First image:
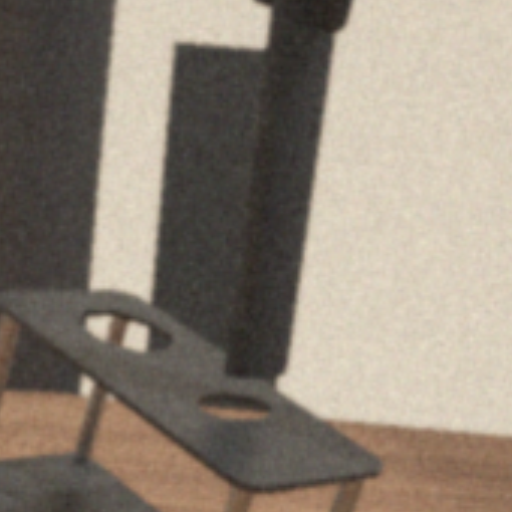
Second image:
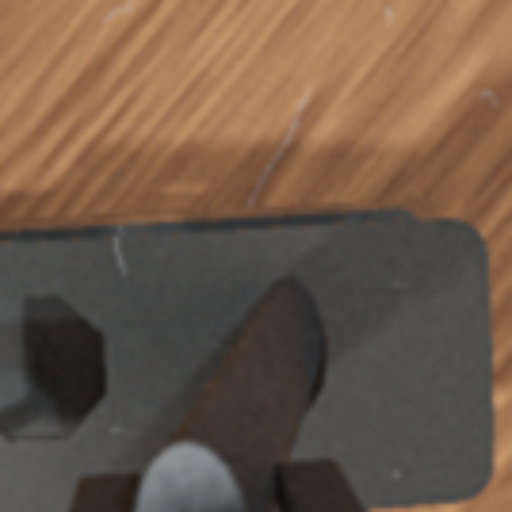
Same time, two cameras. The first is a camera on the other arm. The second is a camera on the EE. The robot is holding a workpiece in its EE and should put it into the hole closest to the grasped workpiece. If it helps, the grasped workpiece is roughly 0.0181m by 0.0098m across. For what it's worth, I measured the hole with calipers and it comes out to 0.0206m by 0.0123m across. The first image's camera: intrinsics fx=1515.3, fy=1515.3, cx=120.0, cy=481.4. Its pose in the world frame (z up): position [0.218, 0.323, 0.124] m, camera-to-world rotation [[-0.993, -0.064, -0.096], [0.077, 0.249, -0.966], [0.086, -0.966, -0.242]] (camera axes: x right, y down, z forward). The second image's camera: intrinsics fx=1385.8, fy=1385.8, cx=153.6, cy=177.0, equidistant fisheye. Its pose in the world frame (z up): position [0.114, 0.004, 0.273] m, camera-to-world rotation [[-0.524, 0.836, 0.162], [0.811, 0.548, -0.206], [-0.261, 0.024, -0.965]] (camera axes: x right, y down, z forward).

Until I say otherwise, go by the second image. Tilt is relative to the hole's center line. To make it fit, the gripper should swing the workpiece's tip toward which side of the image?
Left
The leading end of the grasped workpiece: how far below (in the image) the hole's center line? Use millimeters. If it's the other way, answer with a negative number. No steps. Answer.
-4
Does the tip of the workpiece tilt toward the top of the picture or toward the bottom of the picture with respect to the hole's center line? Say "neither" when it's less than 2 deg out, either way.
up
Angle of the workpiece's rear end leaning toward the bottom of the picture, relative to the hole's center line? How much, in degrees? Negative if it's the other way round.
3
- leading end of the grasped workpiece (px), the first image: (255, 372)
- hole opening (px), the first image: (234, 406)
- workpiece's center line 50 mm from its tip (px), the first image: (286, 146)
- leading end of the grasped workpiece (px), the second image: (290, 336)
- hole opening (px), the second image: (288, 353)
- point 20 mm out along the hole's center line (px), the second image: (303, 372)
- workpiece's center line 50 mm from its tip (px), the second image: (254, 414)
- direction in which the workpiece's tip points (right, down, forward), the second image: [0.18, -0.07, 0.98]
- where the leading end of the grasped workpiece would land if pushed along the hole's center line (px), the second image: (284, 330)
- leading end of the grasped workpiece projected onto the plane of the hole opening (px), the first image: (245, 404)
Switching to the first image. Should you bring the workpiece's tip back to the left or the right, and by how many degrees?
The left, 10°
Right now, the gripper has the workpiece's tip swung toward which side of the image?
Right
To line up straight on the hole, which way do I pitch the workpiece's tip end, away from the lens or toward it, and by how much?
Away from the lens, 5°
